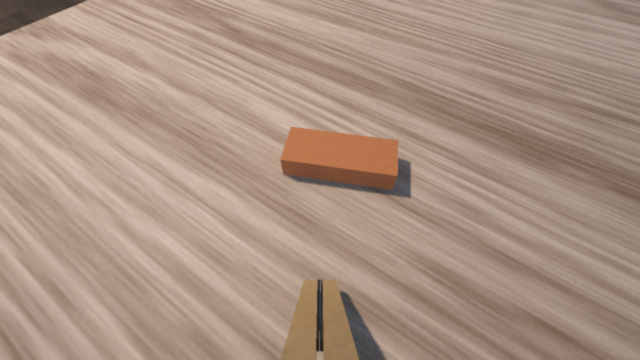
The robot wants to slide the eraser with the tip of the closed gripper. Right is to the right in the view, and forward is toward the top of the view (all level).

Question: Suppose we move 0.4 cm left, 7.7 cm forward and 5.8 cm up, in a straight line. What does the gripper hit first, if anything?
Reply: Nothing
